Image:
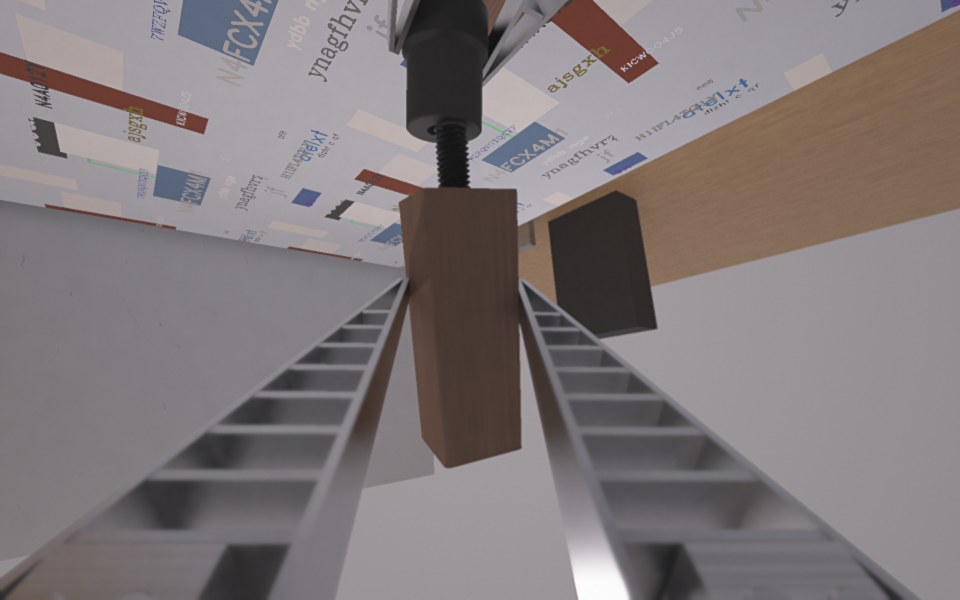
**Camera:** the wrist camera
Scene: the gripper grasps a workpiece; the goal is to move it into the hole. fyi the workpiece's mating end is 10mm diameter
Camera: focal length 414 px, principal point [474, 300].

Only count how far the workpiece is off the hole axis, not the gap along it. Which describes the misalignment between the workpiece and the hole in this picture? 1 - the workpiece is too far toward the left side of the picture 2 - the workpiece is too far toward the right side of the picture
2

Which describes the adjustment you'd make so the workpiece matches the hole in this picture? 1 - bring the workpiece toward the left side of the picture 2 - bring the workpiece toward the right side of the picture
1

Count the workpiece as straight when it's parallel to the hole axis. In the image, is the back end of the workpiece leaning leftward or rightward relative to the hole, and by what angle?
Rightward, 4°

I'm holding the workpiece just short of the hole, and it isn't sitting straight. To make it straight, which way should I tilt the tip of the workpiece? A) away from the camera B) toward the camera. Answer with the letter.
A

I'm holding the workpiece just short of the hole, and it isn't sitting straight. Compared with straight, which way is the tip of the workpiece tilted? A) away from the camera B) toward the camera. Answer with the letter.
B

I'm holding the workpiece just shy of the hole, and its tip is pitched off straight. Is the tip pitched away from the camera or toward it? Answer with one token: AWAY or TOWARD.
TOWARD

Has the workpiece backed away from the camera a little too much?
No

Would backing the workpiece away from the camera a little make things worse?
No
